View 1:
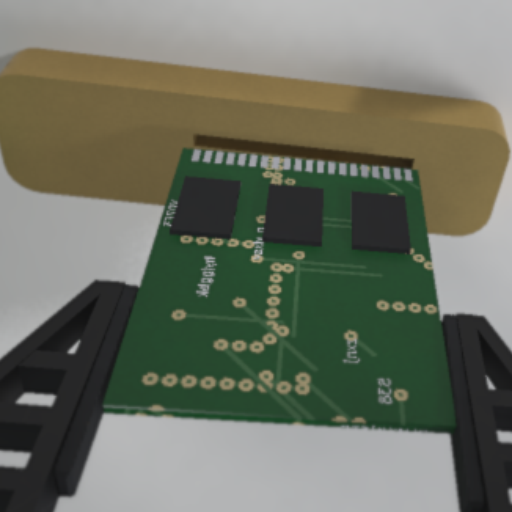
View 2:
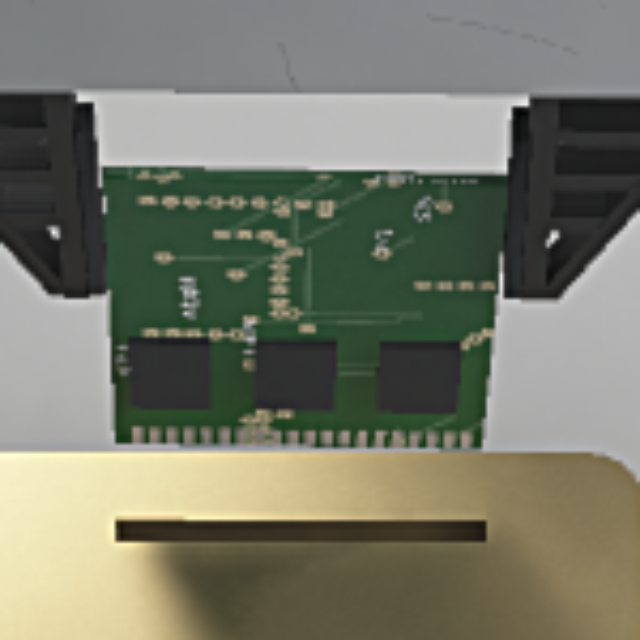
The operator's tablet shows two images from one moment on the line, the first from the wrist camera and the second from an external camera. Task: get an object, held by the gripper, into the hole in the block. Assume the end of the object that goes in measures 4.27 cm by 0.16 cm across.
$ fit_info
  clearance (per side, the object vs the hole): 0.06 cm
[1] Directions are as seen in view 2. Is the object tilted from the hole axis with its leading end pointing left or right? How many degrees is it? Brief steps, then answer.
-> Leading end at (298, 441)
50 mm back along its center line: (305, 204)
If it were straight, that would be at (291, 222)
The difference has a component of 14.6 px right
At about 9.43 px/mm, that's 14.6 / 9.43 = 1.5 mm
Its tail end leans asin(1.5 / 50) = 2° that way, so its leading end points left
Final answer: Left, 2°

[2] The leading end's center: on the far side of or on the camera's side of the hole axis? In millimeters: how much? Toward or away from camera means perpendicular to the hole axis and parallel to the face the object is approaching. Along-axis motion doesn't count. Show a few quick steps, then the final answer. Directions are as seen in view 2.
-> View 2: leading end at (298, 441), hole at (301, 530)
View 1: leading end at (302, 161), hole at (304, 152)
Let g be the gap along the axis, d the offset away from view 2's camera, and s the offset to the right in view 2
s ≈ 0.1 mm
In view 2 it looks 10.3 mm out along the axis: 0.45 g + 0.9 d = 10.3
In view 1 it looks 1.8 mm out along the axis: 0.59 g - 0.81 d - 0.04 s = 1.8
Solving: g = 11.1 mm, d = 5.9 mm
Final answer: Far side, 5.9 mm

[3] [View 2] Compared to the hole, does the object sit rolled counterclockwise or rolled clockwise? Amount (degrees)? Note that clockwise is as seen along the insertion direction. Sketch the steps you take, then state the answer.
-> Across its leading end, its midline runs from (117, 438) to (479, 444)
Matched to the hole, that would run from (117, 438) to (479, 444)
So it's rolled about 0°
Final answer: 0°

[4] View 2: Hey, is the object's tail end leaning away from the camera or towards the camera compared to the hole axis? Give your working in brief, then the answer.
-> Leading end at (298, 441)
50 mm back along its center line: (305, 204)
If it were straight, that would be at (291, 222)
The difference has a component of 17.9 px away from the camera
At about 8.14 px/mm, that's 17.9 / 8.14 = 2.2 mm
Its tail end leans asin(2.2 / 50) = 3° that way, so its leading end points towards the camera
Final answer: Away
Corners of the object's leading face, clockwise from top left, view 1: (184, 147), (416, 169), (415, 176), (184, 154)
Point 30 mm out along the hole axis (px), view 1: (291, 257)
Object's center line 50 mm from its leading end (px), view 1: (286, 383)
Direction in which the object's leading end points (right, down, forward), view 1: [-0.02, -0.61, 0.79]
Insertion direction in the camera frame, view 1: [0.01, -0.64, 0.77]
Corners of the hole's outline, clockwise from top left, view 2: (115, 519), (486, 520), (486, 541), (114, 540)
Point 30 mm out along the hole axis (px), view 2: (297, 410)
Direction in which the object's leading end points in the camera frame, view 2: [-0.06, 0.47, 0.88]
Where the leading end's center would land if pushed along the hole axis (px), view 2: (300, 485)
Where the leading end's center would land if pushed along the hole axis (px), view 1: (306, 127)

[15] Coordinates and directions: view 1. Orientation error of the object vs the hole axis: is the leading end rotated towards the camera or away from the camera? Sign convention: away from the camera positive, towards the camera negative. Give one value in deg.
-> +3

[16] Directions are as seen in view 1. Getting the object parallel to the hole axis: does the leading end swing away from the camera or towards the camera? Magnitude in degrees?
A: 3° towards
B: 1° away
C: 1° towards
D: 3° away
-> A
